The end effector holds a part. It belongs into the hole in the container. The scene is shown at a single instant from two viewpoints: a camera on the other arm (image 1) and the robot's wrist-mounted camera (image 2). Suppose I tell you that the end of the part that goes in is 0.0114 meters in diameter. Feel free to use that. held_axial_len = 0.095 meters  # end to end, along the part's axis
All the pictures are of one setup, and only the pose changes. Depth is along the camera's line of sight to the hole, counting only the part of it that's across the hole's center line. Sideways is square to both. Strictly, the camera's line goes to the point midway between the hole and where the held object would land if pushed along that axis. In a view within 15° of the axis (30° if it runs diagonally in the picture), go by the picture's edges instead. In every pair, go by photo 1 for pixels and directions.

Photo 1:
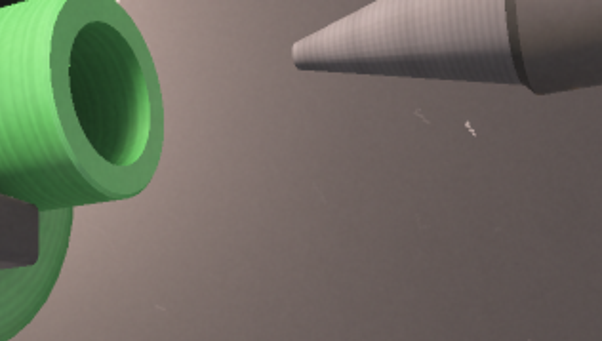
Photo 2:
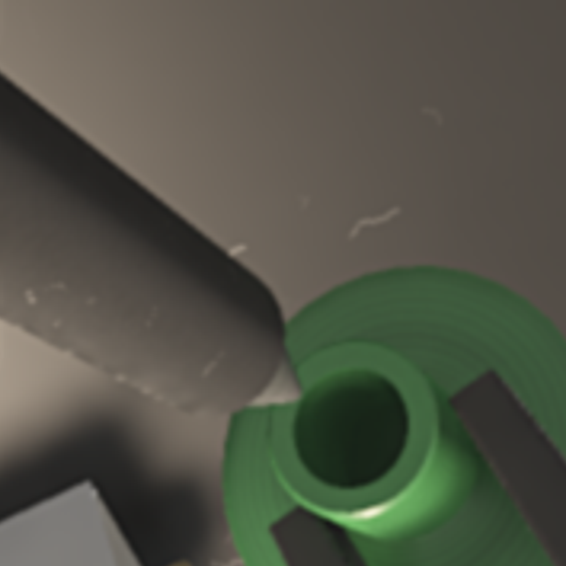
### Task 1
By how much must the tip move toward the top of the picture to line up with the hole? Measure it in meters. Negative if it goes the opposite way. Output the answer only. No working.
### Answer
0.0000
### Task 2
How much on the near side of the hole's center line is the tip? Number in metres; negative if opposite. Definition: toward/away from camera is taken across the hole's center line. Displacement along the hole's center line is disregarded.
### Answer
0.0000
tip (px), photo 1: [297, 56]

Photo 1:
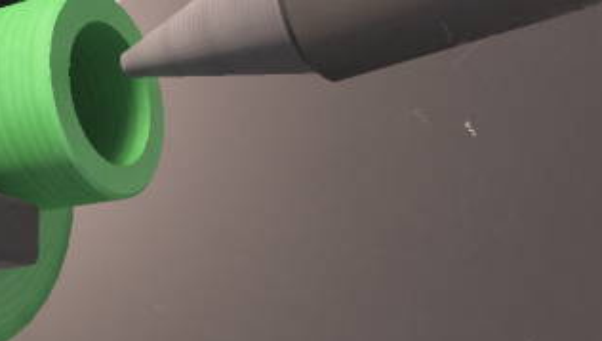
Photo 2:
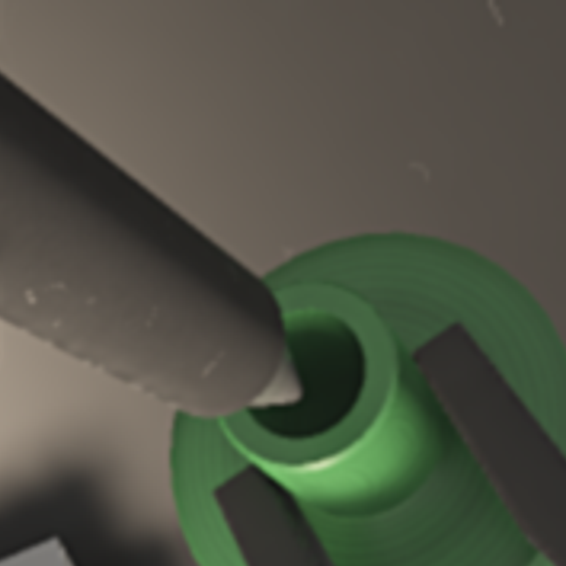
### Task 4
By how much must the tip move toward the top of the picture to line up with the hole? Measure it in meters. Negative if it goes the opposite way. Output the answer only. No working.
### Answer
-0.0023
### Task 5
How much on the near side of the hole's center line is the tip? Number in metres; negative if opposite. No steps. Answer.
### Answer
0.0016
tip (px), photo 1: [128, 65]

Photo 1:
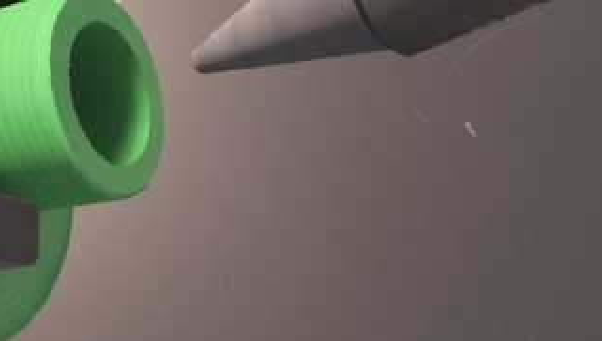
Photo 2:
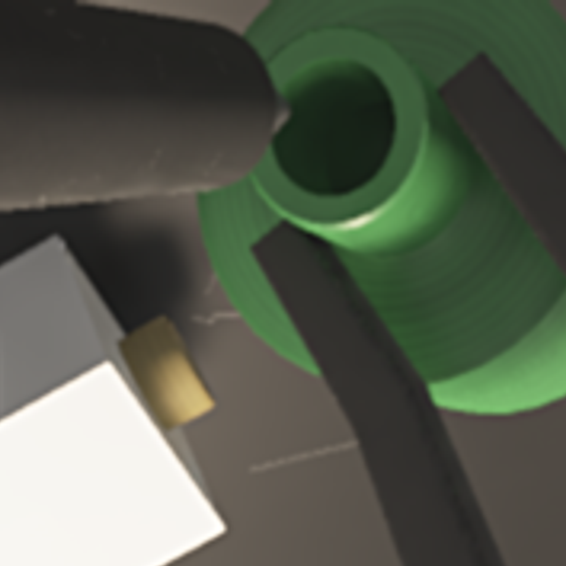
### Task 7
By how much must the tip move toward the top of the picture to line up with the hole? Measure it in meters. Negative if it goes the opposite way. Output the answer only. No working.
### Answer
-0.0012
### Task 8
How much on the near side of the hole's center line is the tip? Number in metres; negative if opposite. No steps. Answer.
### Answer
-0.0022
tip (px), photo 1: [199, 62]
